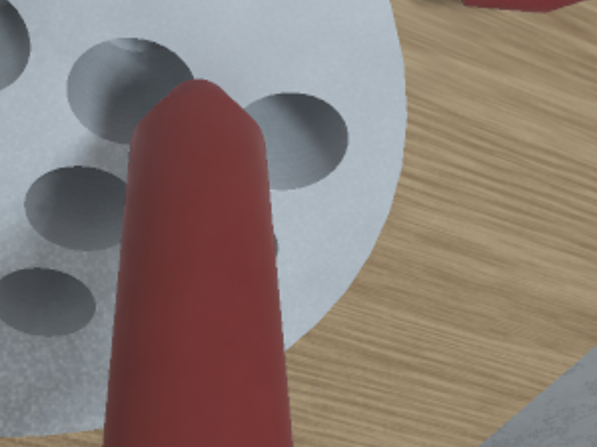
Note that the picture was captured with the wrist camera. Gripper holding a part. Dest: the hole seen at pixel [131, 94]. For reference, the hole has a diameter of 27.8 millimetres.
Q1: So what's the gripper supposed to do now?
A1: Shift the part 14.2 mm left and 1.6 mm closer to the camera. Then slide it straight in.
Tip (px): [197, 104]
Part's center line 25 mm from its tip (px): [197, 179]
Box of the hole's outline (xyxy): [66, 37, 196, 145]
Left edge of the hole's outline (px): [66, 90]
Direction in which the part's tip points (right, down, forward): [0.00, -0.68, 0.73]
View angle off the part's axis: 36°
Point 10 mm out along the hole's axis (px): [129, 122]

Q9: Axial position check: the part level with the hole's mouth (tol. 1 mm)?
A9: Yes
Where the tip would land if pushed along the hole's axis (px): [197, 103]
